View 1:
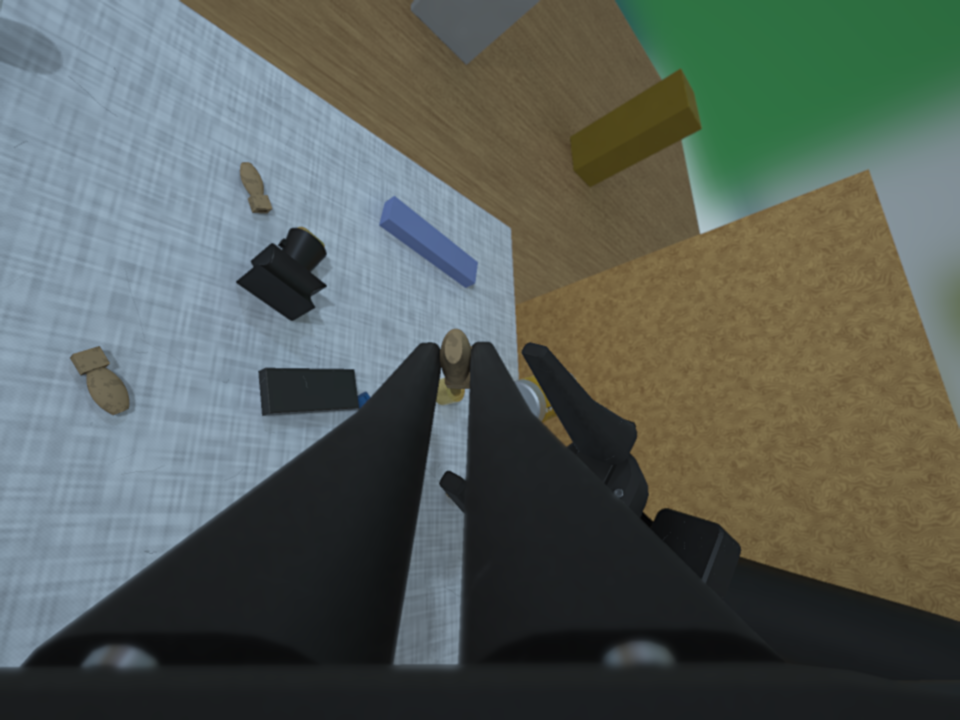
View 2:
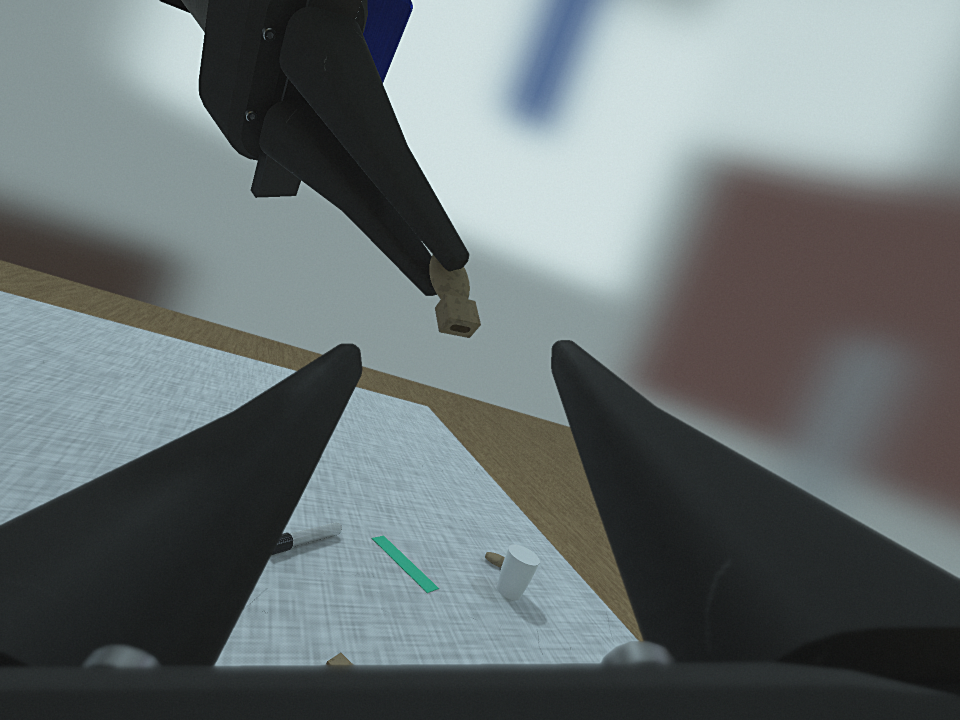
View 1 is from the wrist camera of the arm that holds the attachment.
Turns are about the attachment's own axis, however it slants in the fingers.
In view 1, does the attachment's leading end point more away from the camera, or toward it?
away

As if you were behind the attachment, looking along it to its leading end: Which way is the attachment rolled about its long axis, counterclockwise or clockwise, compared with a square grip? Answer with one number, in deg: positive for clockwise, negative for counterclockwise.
1.5
